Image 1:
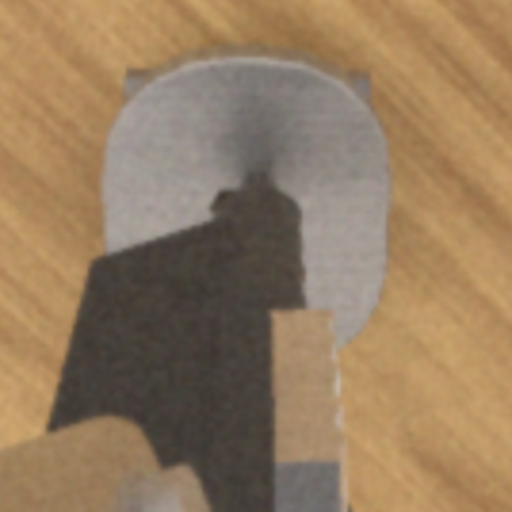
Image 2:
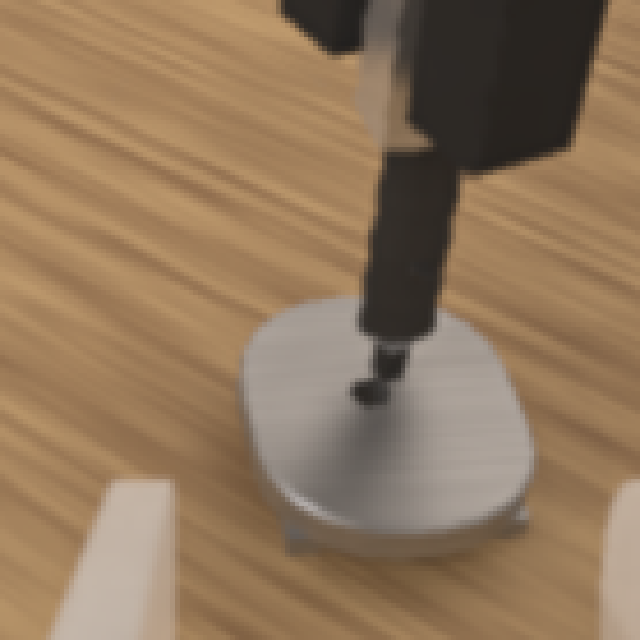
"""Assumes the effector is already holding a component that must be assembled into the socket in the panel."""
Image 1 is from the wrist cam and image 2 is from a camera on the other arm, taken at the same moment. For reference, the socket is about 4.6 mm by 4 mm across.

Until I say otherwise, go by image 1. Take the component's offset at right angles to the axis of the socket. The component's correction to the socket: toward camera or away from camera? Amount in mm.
Away from camera, 2.4 mm.
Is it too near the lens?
Yes
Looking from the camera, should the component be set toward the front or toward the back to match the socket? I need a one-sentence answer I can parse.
It should be set toward the back.
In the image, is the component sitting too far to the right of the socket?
Yes
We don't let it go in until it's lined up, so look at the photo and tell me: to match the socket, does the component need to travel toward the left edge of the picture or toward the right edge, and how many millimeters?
Toward the left edge, 2.3 mm
